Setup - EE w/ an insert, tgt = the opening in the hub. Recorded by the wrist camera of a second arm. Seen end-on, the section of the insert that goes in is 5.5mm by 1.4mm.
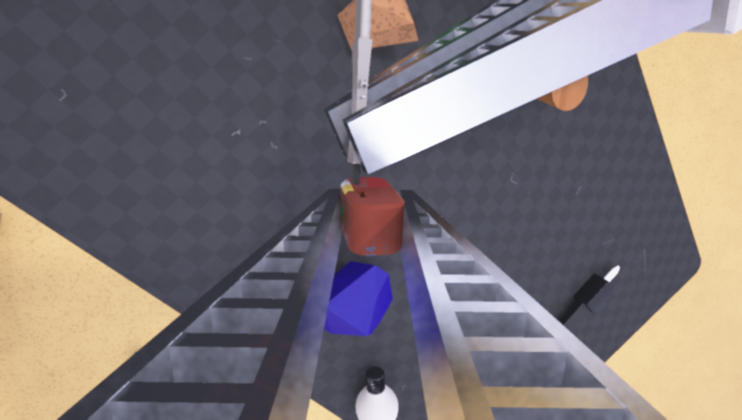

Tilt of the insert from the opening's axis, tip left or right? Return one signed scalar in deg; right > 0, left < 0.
-2
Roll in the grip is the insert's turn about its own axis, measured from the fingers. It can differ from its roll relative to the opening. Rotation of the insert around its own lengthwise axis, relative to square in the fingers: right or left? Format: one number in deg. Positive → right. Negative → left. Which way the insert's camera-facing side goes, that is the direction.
-12
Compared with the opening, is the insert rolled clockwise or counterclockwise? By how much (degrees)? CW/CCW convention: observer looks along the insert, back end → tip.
3° counterclockwise
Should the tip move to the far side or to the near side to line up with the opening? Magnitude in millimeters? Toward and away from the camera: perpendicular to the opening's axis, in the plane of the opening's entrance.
2 mm to the near side
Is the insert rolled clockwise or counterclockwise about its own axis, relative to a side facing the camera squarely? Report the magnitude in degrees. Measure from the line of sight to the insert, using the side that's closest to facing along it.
13° counterclockwise
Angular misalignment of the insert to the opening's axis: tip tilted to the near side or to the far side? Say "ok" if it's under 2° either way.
near side
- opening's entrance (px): (361, 193)
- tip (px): (355, 184)
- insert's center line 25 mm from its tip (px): (359, 102)
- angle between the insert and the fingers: 60°
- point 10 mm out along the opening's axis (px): (362, 162)
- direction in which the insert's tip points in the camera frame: [-0.05, 0.98, 0.17]
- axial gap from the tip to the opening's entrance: 2 mm
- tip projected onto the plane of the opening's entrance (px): (355, 191)
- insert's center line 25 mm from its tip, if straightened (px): (356, 102)
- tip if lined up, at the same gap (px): (361, 186)
